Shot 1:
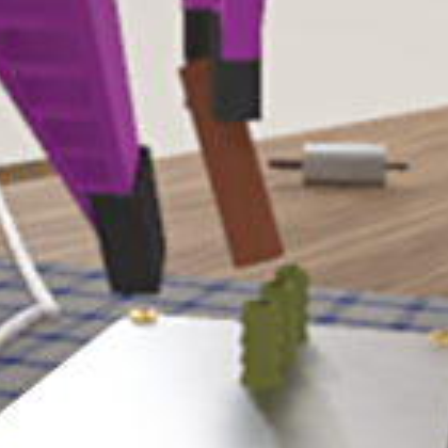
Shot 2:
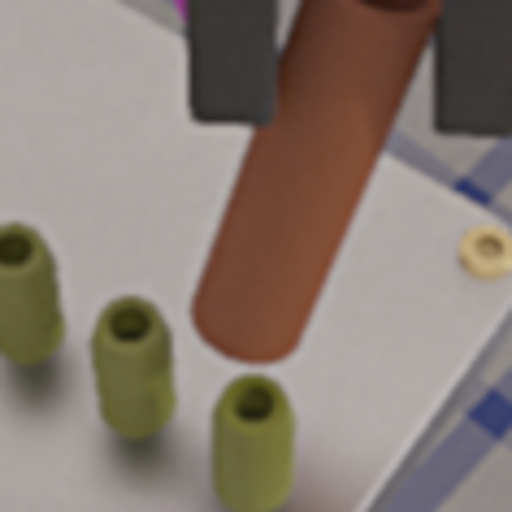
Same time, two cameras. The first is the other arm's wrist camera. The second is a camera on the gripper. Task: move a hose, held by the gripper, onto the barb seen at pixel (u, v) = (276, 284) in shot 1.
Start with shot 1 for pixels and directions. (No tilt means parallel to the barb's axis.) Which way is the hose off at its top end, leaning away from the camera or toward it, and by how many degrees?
Away from the camera, 9.2°
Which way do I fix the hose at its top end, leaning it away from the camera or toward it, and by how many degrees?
Toward the camera, 9.2°
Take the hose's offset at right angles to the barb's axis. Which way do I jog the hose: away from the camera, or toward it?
toward
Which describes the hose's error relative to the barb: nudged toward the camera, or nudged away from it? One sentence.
It's nudged away from the camera.
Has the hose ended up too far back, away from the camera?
Yes
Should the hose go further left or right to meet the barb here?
right
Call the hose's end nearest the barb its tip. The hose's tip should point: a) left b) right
a
